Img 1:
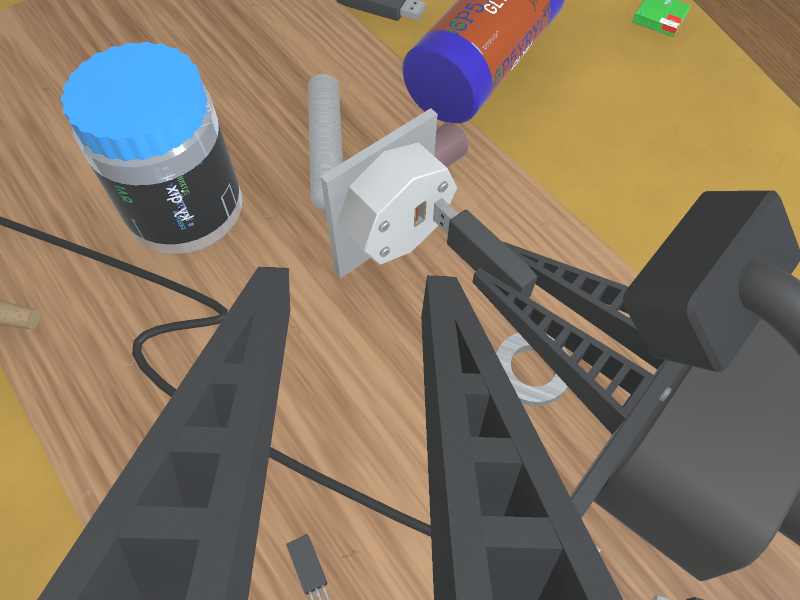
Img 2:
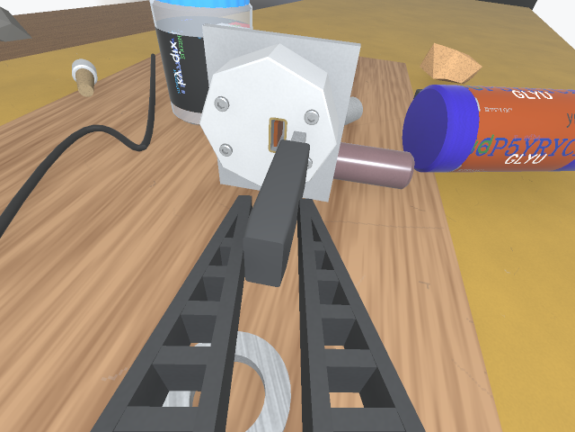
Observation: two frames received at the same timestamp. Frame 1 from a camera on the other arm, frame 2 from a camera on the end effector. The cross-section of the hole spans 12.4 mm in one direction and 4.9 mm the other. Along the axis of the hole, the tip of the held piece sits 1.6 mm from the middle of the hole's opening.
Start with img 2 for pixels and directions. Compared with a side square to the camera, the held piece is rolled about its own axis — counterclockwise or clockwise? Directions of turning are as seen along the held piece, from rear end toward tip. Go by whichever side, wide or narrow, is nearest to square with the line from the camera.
counterclockwise
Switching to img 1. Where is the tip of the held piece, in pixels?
(437, 208)
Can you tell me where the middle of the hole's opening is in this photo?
(420, 214)
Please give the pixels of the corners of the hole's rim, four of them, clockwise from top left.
(416, 207), (425, 201), (423, 219), (415, 225)
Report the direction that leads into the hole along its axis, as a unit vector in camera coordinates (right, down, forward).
[-0.64, -0.67, 0.37]
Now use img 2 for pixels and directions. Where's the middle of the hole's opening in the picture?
(277, 136)
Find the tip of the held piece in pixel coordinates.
(298, 146)
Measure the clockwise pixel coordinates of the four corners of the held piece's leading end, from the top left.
(294, 130), (306, 132), (303, 161), (291, 159)
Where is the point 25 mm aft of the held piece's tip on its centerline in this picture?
(286, 188)
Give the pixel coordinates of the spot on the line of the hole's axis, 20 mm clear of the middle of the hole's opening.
(264, 166)
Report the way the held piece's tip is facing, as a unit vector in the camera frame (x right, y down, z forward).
[0.16, -0.65, 0.74]
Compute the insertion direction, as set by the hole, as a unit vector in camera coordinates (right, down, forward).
[0.16, -0.65, 0.74]
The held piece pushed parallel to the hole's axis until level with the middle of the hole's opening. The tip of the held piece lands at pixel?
(299, 144)
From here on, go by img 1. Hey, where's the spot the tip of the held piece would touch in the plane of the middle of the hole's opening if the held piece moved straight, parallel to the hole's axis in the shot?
(434, 206)
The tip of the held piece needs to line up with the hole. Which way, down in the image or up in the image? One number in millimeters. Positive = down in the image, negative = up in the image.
6.4
